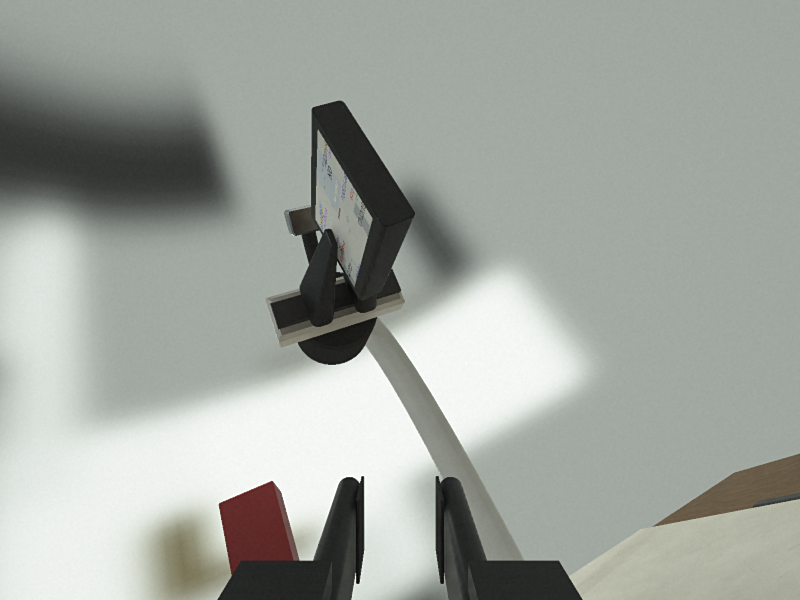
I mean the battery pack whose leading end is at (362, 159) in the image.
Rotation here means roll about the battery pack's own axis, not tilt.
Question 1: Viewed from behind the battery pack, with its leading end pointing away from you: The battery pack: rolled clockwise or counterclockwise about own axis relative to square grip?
Clockwise
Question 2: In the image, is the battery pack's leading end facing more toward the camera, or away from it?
Toward
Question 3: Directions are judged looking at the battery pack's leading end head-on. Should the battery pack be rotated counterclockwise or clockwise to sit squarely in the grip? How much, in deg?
Clockwise, 8 deg
